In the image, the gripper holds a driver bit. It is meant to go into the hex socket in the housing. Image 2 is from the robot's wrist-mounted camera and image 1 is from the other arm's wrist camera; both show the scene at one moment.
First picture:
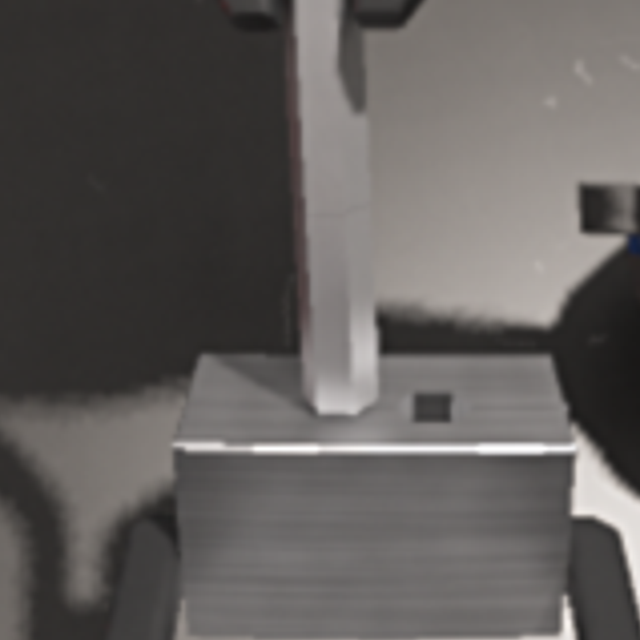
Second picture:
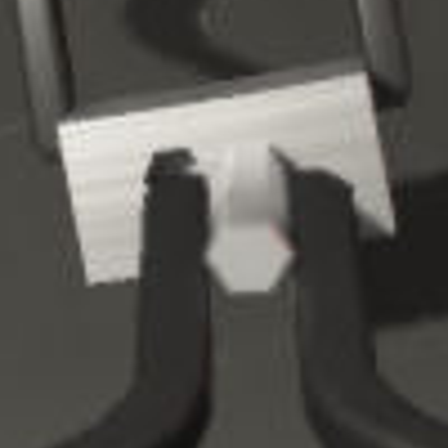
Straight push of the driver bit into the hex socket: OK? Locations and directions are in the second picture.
Not yet. Tilt the driver bit's tail end 2.2 degrees left, pivoting on its tip. Turn it 8.3 degrees counterclockwise, as seen from its tail end. Shift the driver bit 6.3 mm left and 0.9 mm down in the image. Then guide it straight in.
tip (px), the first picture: [341, 402]
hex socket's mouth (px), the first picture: [434, 406]
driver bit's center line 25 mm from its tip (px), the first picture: [324, 48]
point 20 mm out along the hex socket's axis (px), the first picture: [439, 129]
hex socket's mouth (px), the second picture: [174, 176]
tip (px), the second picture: [250, 167]
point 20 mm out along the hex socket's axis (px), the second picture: [148, 220]
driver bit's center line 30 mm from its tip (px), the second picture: [250, 236]
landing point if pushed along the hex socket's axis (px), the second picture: [250, 166]
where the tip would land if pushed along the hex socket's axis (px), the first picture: [341, 405]
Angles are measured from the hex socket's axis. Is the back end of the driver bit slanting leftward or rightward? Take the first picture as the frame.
It slants leftward.
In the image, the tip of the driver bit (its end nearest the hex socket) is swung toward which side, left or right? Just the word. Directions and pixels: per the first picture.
right
